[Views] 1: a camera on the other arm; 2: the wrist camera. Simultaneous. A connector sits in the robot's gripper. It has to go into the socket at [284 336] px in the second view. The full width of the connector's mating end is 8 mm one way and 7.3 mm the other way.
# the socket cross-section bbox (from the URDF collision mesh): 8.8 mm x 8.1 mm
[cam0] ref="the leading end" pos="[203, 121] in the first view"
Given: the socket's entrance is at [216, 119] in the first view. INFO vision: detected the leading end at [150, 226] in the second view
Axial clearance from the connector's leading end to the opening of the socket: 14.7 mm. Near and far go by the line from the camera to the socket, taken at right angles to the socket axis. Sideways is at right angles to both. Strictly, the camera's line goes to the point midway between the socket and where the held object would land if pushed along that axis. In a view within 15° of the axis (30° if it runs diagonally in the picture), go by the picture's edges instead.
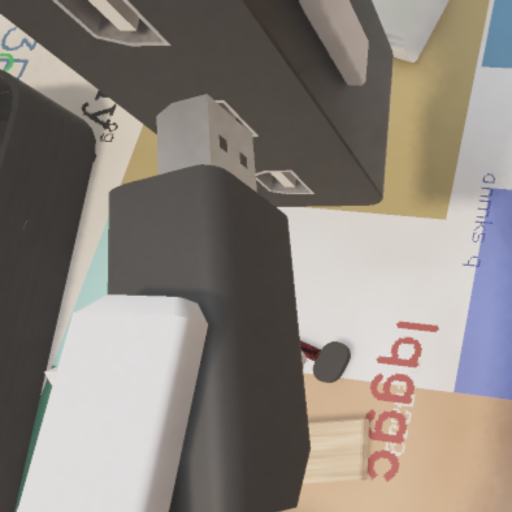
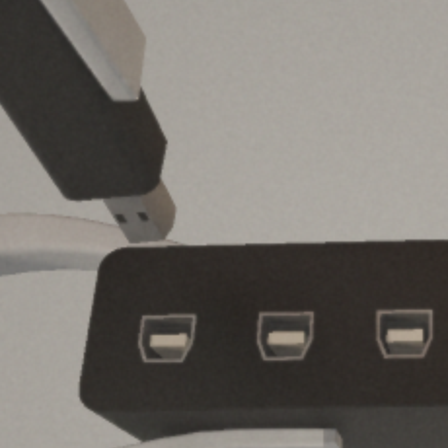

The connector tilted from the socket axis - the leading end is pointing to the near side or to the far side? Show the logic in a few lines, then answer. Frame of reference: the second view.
Leading end at [150, 226]
30 mm back along its center line: [54, 60]
If it were straight, that would be at [49, 96]
The difference has a component of 33.8 px to the far side
At about 6.0 px/mm, that's 33.8 / 6.0 = 5.6 mm
Its rear end leans asin(5.6 / 30) = 11° that way, so its leading end points to the near side
So: near side

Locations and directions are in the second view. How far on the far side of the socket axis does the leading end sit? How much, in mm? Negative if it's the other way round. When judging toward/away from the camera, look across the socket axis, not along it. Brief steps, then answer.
The second view: leading end at [150, 226], socket at [284, 336]
The first view: leading end at [203, 121], socket at [216, 119]
Let g be the gap along the axis, d the offset away from the second view's camera, and s the offset to the right in the second view
s ≈ -7.8 mm
In the second view it looks 26.3 mm out along the axis: 0.47 g + 0.88 d + 0.05 s = 26.3
In the first view it looks 0.6 mm out along the axis: 0.86 g - 0.49 d + 0.14 s = 0.6
Solving: g = 14.8 mm, d = 22.4 mm
So: 22.4
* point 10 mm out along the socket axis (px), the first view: [206, 171]
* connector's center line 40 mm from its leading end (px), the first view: [219, 439]
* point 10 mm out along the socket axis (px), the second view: [269, 311]
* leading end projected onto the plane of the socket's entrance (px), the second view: [184, 270]
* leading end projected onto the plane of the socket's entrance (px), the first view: [220, 25]
